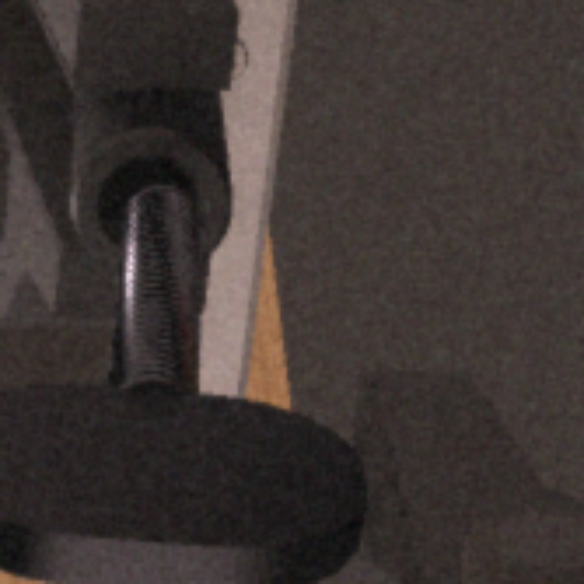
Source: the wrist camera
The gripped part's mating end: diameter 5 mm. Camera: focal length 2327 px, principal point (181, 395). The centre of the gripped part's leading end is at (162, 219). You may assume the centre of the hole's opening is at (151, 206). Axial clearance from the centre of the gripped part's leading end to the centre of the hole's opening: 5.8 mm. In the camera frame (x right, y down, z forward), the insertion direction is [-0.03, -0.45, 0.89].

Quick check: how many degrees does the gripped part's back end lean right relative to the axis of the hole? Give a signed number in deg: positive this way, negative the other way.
-2.4
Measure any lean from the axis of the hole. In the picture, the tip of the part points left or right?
right
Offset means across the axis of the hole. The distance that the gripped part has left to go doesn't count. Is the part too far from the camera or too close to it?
Too close to the camera, by 1.5 mm.
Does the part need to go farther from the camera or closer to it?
Farther from the camera, by 1.5 mm.
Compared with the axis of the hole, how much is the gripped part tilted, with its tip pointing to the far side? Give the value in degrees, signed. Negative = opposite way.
-0.8
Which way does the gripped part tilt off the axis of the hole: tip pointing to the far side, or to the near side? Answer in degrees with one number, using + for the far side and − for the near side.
-0.8
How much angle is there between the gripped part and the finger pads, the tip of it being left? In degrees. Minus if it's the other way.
-2.3
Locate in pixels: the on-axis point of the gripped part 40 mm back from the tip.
(143, 563)
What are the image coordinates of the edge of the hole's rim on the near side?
(150, 163)
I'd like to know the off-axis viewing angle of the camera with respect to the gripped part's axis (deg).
23.5°
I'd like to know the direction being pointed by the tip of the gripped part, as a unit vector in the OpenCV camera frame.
[0.02, -0.47, 0.88]
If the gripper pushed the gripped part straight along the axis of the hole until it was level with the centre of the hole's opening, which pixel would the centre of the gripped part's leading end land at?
(161, 185)
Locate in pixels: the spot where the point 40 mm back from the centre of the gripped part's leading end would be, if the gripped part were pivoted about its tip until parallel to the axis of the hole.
(178, 552)
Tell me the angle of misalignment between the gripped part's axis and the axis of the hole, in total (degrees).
2.5°
